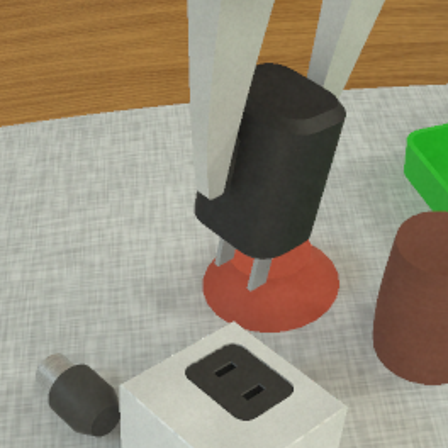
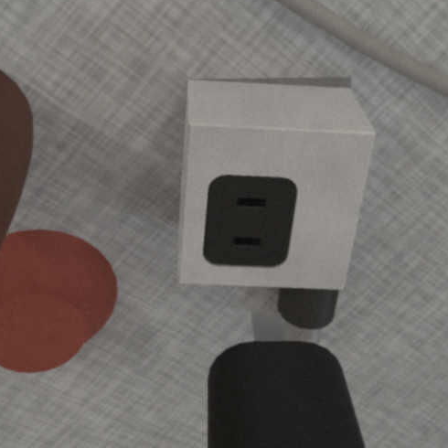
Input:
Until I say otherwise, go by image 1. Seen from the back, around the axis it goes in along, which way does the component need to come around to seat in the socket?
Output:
Clockwise
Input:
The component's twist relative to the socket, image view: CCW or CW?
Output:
CCW
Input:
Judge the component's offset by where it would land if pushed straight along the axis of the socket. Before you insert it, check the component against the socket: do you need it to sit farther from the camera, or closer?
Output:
Closer
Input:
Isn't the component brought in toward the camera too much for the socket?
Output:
No
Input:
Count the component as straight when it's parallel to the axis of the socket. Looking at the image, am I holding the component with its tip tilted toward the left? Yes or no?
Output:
Yes
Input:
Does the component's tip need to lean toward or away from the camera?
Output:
It needs to lean toward the camera.
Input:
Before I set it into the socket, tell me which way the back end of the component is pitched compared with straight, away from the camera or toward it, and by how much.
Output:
Toward the camera by 3°
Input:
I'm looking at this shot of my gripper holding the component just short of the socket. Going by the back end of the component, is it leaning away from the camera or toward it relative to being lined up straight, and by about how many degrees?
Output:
Toward the camera, 3°
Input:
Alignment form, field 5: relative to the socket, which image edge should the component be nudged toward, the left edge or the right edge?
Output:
Right edge
